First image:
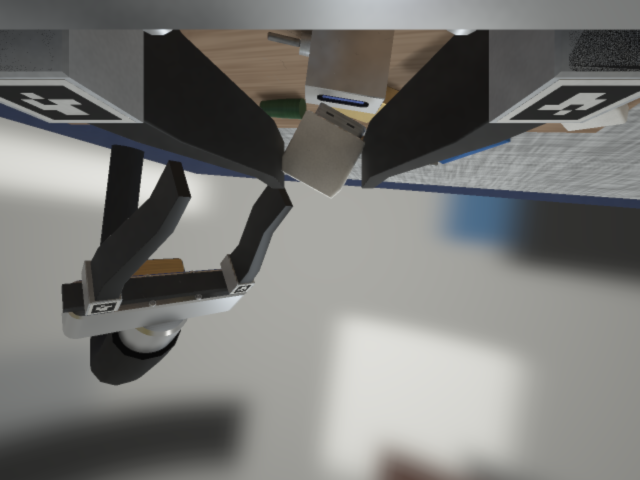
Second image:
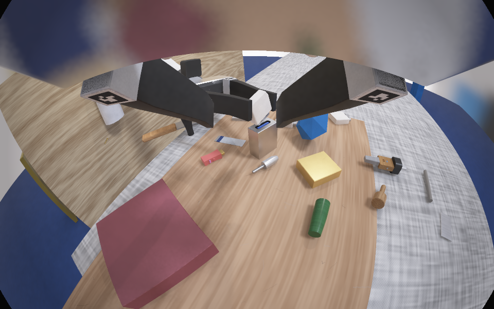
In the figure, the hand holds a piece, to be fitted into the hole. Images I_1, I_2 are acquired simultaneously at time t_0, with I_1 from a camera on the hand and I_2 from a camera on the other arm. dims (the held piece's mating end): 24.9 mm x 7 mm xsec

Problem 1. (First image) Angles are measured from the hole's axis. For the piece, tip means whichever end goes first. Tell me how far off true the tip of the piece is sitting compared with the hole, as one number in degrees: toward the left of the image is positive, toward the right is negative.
-21°
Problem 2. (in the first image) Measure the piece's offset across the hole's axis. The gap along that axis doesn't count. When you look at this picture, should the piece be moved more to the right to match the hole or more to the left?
left
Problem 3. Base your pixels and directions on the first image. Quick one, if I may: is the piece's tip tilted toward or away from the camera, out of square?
Toward
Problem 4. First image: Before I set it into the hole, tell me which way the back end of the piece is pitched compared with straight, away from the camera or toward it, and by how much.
Away from the camera by 4°
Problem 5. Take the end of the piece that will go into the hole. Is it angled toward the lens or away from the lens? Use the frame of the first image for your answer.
Toward the lens
